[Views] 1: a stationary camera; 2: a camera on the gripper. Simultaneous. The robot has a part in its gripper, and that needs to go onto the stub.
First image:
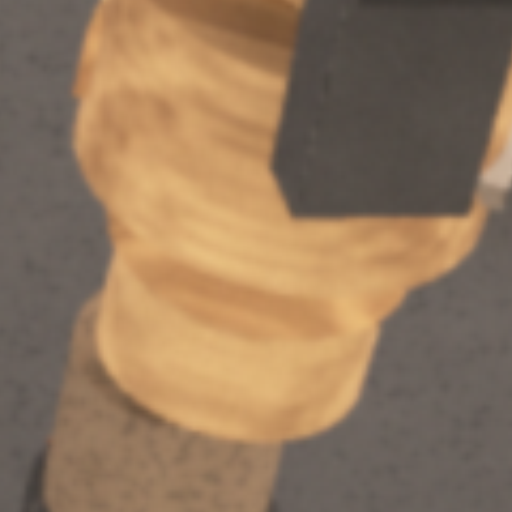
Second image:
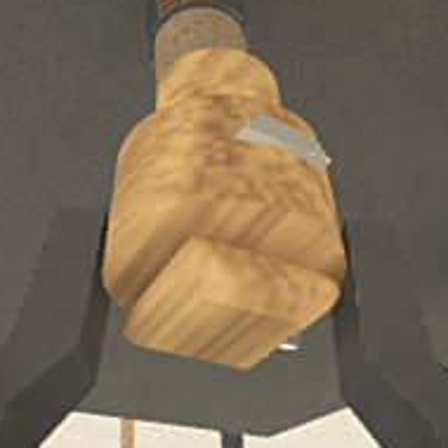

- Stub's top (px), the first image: (187, 350)
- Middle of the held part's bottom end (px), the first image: (227, 354)
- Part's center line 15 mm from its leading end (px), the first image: (256, 251)
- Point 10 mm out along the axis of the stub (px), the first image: (201, 286)
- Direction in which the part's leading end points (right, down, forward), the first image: [-0.09, 0.79, 0.61]
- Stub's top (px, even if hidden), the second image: (207, 107)
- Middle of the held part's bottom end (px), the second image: (217, 99)
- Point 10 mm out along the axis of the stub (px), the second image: (210, 135)
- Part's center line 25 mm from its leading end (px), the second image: (220, 171)
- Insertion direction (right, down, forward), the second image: [-0.09, -0.80, 0.59]
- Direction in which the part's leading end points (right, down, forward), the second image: [-0.02, -0.76, 0.65]
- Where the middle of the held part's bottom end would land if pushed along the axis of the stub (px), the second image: (217, 95)
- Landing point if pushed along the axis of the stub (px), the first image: (225, 364)

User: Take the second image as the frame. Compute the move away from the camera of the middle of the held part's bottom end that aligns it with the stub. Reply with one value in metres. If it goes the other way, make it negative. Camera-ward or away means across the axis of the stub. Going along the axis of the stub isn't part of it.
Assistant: 0.003

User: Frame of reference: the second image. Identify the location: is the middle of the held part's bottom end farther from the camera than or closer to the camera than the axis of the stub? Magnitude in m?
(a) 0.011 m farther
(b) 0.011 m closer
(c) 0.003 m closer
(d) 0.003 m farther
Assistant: c

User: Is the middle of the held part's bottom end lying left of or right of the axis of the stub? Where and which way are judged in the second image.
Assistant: Right

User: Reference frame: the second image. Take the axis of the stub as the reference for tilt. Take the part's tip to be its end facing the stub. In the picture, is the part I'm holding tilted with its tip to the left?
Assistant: No

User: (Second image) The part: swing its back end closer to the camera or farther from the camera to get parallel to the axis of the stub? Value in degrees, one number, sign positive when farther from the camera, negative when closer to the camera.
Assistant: 4
